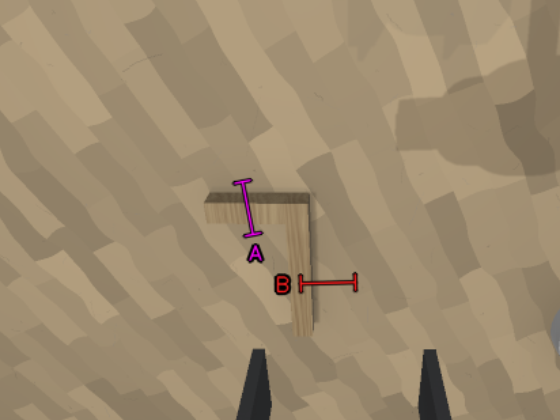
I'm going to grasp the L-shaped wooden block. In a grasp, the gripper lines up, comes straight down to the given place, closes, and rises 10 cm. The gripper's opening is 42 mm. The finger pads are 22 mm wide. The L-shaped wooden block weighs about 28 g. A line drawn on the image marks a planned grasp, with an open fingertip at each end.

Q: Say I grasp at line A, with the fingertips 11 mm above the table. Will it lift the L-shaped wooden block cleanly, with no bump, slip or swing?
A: Yes.
